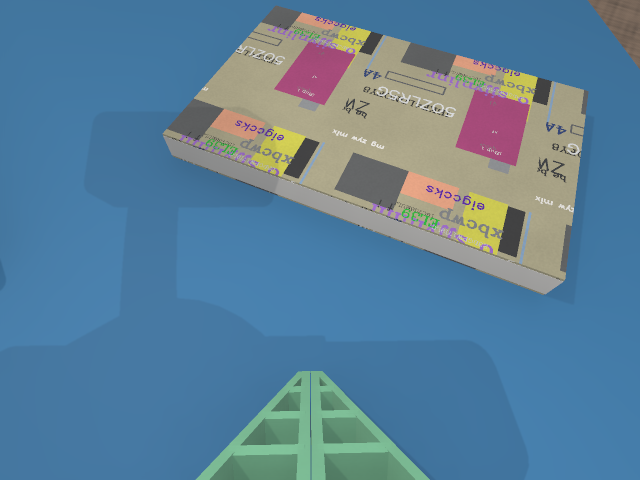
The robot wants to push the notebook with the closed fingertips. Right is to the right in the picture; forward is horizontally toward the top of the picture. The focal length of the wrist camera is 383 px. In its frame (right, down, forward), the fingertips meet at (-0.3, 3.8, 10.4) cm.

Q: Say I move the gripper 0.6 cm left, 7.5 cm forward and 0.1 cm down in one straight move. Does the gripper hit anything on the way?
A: Yes

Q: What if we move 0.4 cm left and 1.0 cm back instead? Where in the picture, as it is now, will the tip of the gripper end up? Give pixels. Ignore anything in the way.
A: (292, 422)

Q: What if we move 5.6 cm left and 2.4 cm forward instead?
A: (124, 294)

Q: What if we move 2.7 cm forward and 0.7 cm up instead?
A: (311, 276)

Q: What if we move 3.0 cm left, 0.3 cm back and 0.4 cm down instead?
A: (202, 392)

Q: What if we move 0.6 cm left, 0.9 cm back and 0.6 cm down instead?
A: (286, 417)

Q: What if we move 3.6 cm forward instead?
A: (311, 261)
